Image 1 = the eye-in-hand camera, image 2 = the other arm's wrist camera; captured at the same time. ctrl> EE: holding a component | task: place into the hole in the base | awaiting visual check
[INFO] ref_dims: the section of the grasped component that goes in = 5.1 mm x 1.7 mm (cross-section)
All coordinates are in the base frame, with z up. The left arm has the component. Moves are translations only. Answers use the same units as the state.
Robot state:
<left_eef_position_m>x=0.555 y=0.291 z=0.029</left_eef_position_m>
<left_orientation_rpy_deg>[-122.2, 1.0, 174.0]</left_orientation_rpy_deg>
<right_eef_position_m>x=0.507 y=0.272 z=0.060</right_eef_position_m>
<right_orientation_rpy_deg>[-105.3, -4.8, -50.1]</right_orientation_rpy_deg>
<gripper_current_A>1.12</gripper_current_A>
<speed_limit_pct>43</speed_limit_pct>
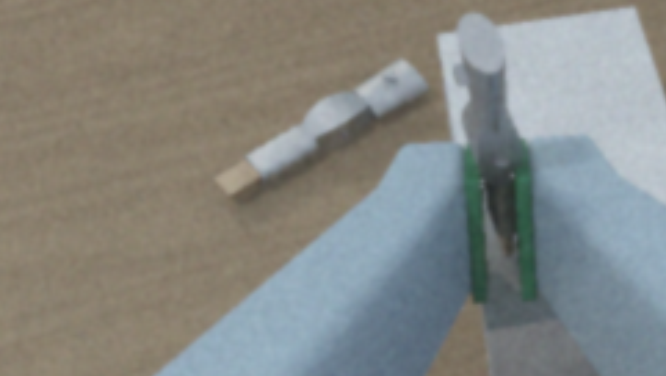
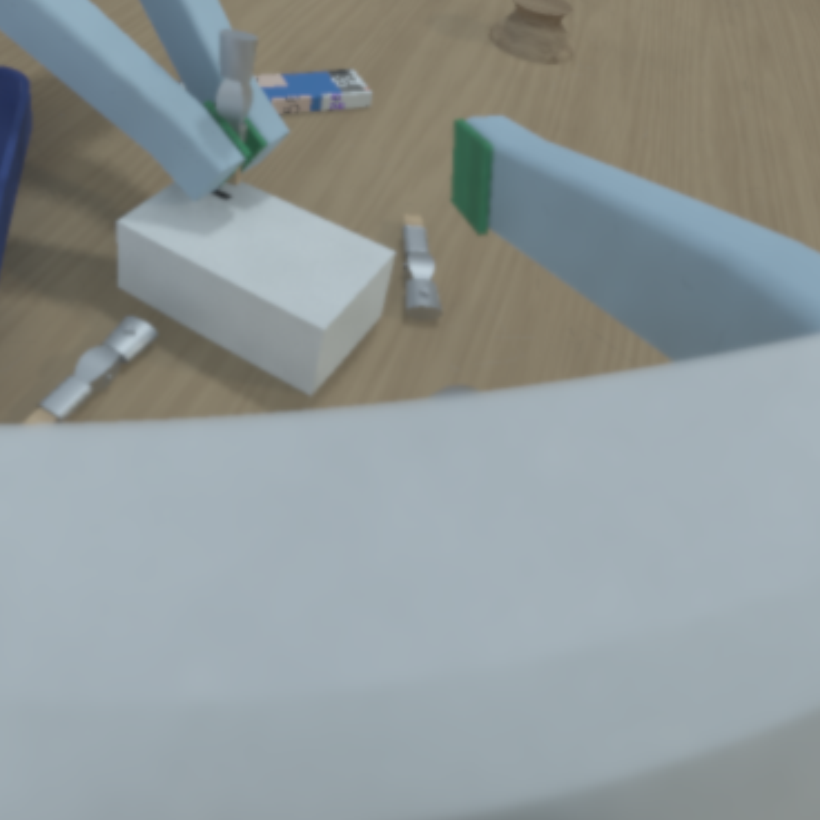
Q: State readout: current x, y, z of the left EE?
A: x=0.555 y=0.291 z=0.029

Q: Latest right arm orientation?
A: [-105.3, -4.8, -50.1]

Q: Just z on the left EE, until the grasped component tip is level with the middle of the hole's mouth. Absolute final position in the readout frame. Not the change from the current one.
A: x=0.555 y=0.291 z=0.027
